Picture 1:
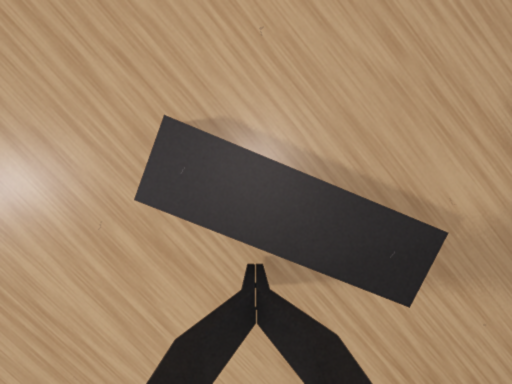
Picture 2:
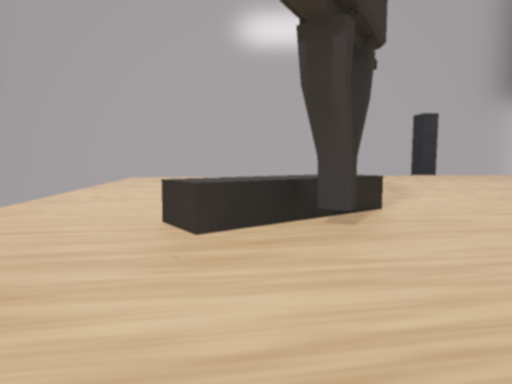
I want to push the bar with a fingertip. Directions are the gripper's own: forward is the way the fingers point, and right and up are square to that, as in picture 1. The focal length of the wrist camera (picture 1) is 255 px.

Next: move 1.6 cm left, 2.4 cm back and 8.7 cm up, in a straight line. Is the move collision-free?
No.

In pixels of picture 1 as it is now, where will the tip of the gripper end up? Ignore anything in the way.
[208, 93]

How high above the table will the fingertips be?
3.3 cm
